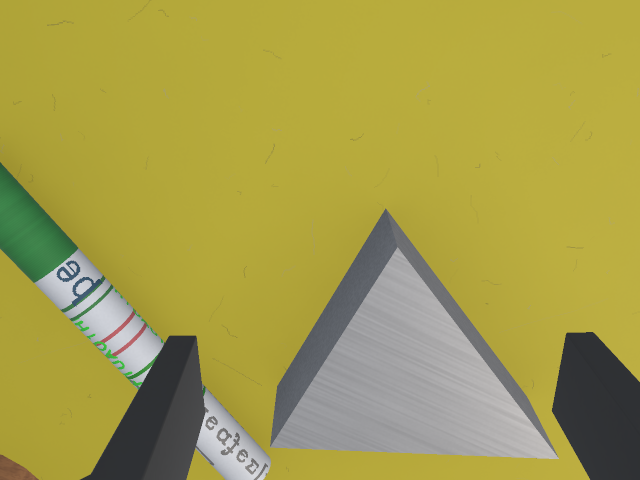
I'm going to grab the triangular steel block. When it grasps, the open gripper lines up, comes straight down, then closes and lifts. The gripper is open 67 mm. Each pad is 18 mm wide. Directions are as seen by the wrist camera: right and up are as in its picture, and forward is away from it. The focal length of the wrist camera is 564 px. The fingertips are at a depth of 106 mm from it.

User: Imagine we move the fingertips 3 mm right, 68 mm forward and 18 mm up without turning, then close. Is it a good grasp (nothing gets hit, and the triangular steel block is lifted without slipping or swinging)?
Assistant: No

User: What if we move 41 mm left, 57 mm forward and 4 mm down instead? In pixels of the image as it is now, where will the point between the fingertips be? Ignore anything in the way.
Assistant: (215, 341)

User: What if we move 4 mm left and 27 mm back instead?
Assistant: (371, 422)

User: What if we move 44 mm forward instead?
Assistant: (361, 335)
